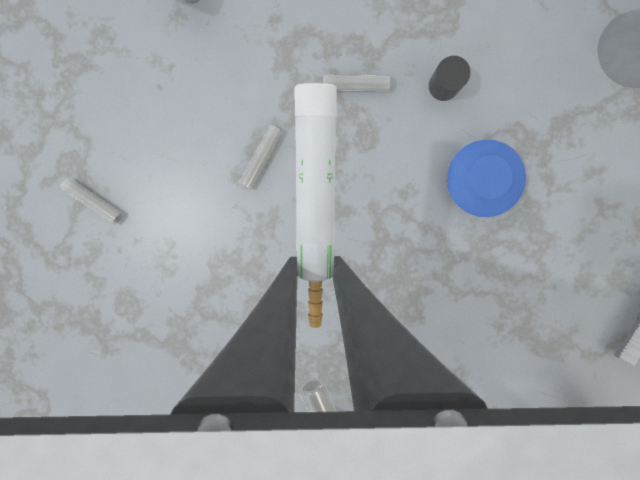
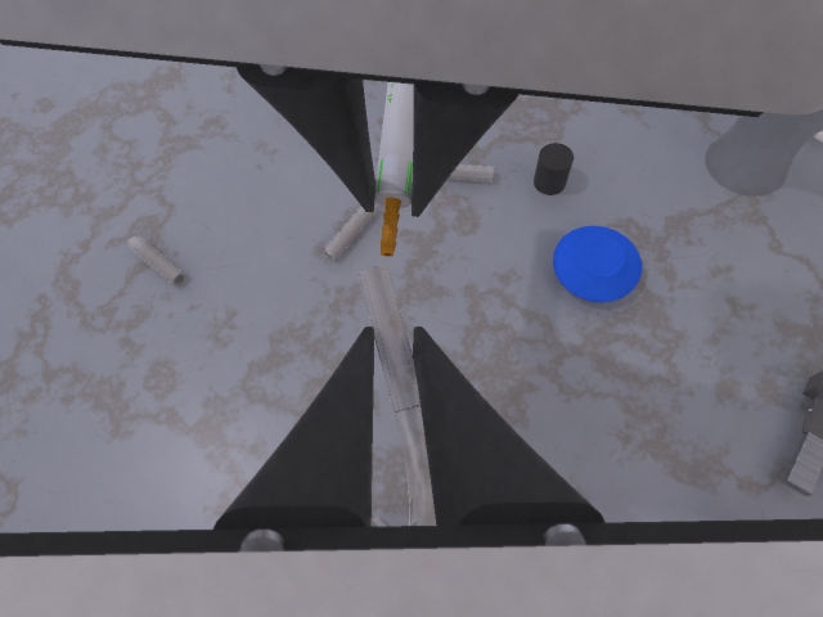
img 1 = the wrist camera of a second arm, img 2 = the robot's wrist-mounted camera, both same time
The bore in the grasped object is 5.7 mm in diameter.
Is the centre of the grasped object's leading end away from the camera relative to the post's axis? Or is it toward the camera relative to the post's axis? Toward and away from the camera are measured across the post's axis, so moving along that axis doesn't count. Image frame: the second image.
toward
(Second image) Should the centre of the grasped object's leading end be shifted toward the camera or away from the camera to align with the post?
away
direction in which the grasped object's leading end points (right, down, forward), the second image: [-0.26, -0.94, 0.23]
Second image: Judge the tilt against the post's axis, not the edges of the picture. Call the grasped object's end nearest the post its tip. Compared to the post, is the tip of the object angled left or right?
Left.
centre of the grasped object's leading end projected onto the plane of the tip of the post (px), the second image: (378, 231)
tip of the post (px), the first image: (315, 325)
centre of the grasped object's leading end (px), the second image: (373, 271)
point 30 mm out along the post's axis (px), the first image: (315, 401)
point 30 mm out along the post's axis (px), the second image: (376, 347)
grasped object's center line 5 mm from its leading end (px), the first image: (316, 398)
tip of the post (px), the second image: (387, 254)
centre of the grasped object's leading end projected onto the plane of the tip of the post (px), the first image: (310, 351)
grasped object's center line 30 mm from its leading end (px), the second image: (401, 375)
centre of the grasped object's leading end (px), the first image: (310, 385)
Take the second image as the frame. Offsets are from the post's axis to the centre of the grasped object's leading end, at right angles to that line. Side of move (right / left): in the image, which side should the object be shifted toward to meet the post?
Right
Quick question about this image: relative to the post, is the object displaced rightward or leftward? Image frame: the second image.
It's displaced leftward.
